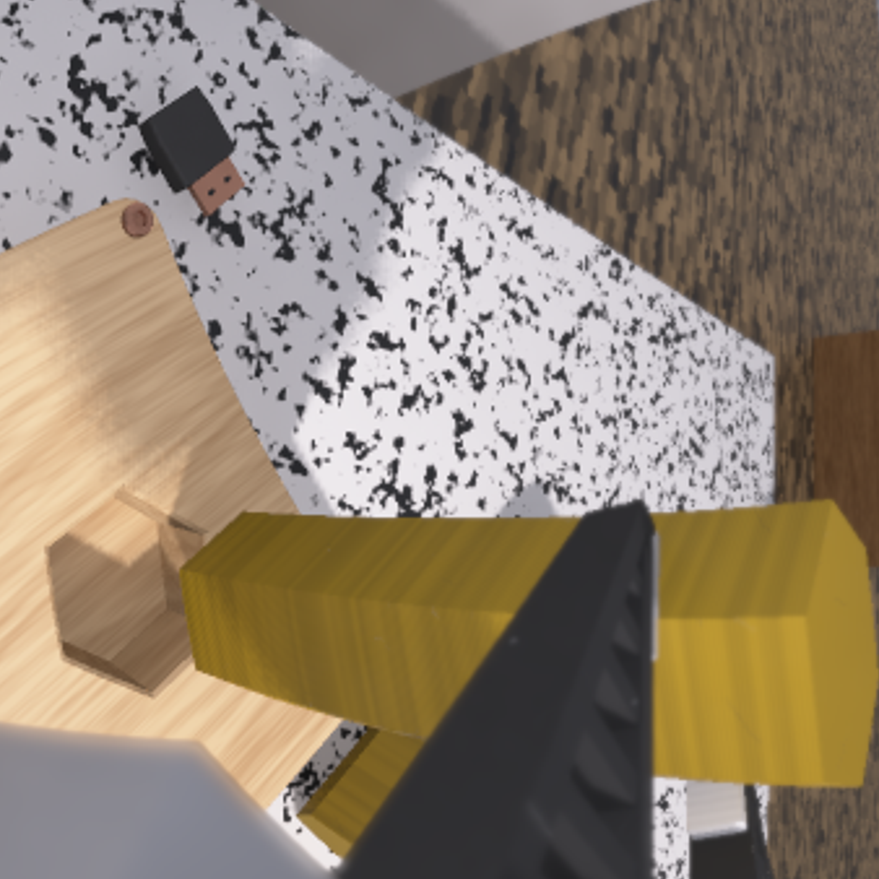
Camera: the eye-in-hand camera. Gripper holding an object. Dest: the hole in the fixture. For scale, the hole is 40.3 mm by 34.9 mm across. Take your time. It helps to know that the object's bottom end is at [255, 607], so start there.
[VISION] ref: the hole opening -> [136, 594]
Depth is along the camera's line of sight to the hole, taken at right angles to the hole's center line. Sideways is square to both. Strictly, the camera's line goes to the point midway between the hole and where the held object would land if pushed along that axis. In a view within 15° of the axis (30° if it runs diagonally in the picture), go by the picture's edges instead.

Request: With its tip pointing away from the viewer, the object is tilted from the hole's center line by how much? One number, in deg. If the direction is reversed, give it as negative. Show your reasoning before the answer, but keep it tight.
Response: If it were straight, the object would be seen about 31° from end-on
It's seen about 35° from end-on
Its tail end leans 35 - 31 = 4° away from the viewer, so its tip points toward the viewer
Final answer: -4

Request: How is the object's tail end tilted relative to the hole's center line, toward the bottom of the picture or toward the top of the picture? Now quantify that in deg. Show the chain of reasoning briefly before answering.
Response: Tip at [255, 607]
50 mm back along its center line: [432, 636]
If it were straight, that would be at [415, 655]
The difference has a component of 23.2 px toward the top of the picture
At about 6.08 px/mm, that's 23.2 / 6.08 = 3.8 mm
Its tail end leans asin(3.8 / 50) = 4° that way, so its tip points toward the bottom of the picture
Final answer: Up, 4°

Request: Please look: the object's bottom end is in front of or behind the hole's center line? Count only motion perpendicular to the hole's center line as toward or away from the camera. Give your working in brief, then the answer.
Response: Tip at [255, 607], hole at [136, 594]
Gap along the axis ≈ 8.5 mm
Pushed straight in, it lands at [235, 600]
Its miss has a component of 97.1 px away from the viewer
Scale that way ≈ 4.38 px/mm
Offset = 97.1 / 4.38 = 22.2 mm
Final answer: Behind
